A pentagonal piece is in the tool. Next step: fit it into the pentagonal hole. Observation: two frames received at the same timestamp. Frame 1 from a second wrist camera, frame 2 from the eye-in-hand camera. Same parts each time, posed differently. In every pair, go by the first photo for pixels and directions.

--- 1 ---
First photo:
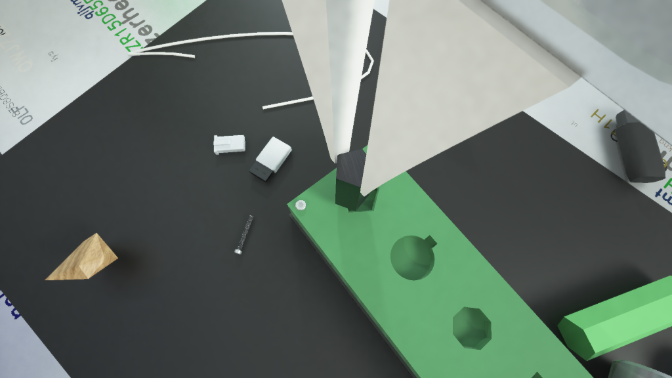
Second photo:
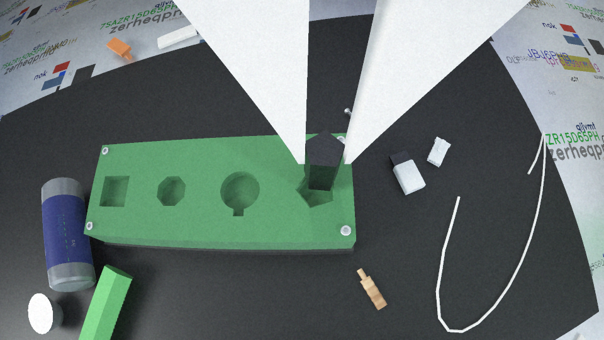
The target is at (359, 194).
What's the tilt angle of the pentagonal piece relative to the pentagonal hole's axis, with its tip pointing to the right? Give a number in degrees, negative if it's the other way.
+1.5
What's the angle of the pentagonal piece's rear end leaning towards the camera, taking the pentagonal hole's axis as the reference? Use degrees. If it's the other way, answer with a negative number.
-3.3
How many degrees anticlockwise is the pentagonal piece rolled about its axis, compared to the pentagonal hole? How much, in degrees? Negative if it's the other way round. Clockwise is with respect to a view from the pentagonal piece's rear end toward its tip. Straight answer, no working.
-23.7
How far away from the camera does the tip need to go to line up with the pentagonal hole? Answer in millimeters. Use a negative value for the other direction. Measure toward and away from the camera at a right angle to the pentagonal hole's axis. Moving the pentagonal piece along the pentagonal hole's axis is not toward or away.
+2.9
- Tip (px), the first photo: (350, 194)

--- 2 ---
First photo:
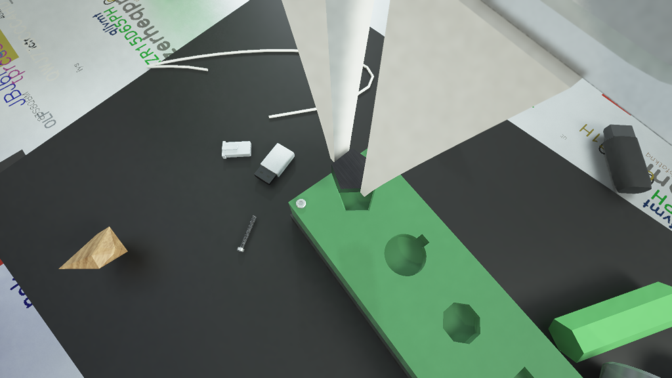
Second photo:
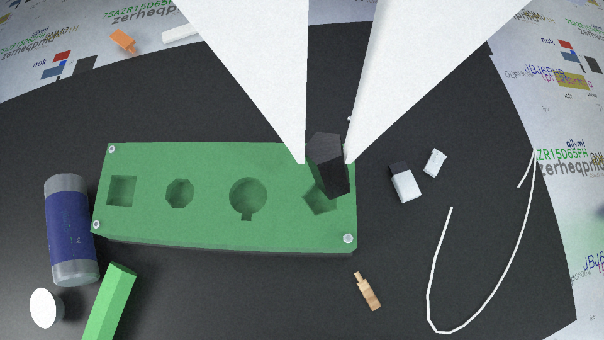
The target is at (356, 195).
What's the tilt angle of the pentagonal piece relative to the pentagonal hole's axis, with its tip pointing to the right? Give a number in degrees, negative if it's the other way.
-3.1
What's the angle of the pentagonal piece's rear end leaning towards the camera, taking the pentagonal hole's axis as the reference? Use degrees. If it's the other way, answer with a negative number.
+17.6
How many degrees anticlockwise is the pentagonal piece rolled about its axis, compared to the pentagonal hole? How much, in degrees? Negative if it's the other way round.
+1.4
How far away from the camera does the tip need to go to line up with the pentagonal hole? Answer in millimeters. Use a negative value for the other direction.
-2.7
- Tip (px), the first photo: (348, 177)

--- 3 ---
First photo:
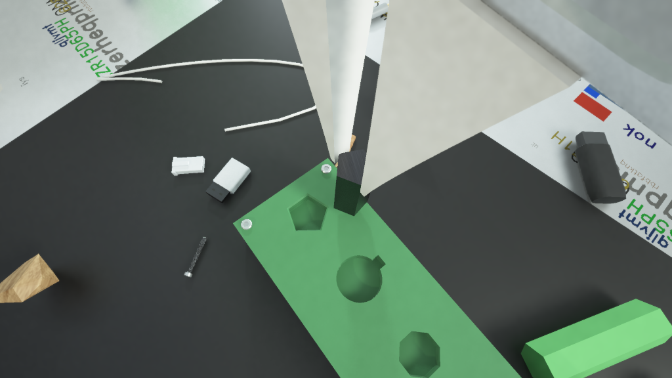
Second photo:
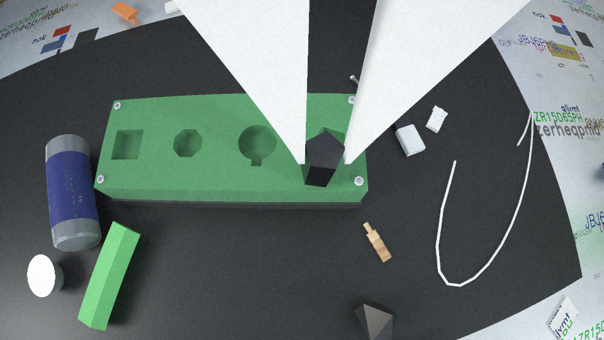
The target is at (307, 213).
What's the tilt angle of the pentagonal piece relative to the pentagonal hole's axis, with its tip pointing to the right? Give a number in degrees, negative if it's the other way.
-1.3
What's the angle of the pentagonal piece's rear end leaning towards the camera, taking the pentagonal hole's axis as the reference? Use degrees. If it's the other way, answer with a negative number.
-4.3
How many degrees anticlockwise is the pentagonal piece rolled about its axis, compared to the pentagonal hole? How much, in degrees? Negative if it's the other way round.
-25.1
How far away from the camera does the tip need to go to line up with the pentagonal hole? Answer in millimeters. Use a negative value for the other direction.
-6.0
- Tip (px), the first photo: (349, 199)
